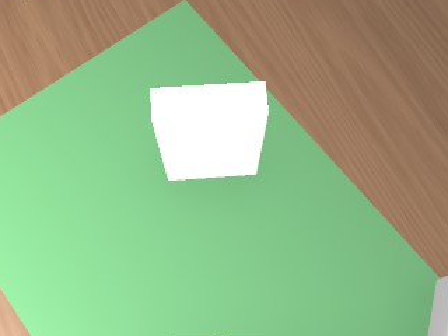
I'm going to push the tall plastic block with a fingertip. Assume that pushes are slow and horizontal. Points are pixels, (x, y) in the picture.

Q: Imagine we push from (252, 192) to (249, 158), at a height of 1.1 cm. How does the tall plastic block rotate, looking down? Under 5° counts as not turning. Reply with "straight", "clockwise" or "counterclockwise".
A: counterclockwise
